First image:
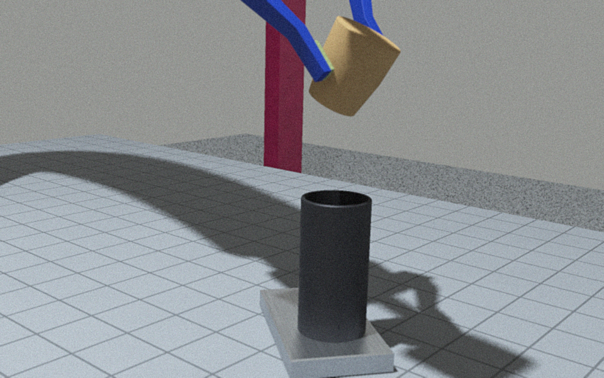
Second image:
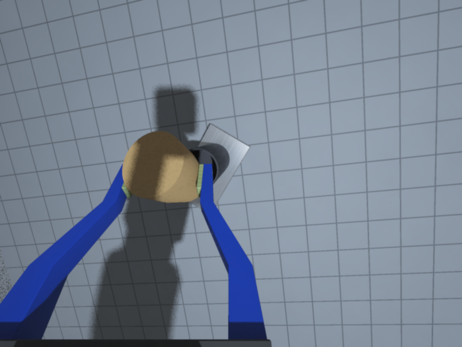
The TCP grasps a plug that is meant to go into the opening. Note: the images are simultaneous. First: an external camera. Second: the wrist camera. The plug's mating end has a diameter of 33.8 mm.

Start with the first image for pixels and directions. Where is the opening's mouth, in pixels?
[336, 197]
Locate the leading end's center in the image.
[331, 102]
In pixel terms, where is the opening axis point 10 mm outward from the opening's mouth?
[337, 179]
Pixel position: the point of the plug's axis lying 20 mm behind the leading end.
[350, 68]
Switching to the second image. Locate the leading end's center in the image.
[186, 182]
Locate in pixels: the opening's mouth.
[197, 169]
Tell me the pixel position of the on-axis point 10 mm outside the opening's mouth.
[194, 171]
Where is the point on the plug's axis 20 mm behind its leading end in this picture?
[171, 173]
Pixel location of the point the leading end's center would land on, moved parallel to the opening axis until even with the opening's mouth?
[204, 169]
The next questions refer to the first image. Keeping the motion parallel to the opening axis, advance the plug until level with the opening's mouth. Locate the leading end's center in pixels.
[328, 199]
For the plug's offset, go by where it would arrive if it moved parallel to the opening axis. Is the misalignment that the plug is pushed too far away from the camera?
No
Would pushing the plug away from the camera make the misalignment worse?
No
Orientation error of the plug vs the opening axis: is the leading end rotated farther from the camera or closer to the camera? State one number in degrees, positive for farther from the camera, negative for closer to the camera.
12
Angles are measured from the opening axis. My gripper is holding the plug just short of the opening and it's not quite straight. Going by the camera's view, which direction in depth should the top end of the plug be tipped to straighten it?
Away from the camera
